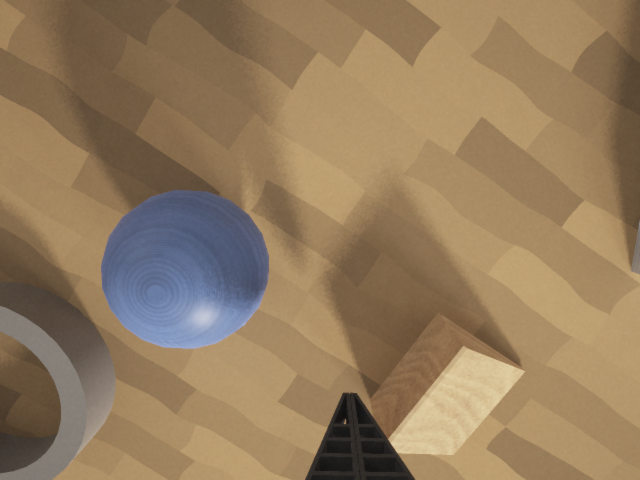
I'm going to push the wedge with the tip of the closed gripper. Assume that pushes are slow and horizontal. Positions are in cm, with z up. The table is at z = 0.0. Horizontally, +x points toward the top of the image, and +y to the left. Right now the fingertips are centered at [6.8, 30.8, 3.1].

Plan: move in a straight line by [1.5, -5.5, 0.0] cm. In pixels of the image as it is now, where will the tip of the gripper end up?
[481, 373]

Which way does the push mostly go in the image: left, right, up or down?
right

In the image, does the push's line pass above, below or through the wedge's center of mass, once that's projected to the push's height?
Above it

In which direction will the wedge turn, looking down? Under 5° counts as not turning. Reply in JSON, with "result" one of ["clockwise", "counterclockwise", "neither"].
{"result": "clockwise"}

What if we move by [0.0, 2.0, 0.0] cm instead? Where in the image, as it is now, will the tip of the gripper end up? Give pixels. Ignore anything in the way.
[302, 404]

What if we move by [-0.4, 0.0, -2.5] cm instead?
[346, 380]
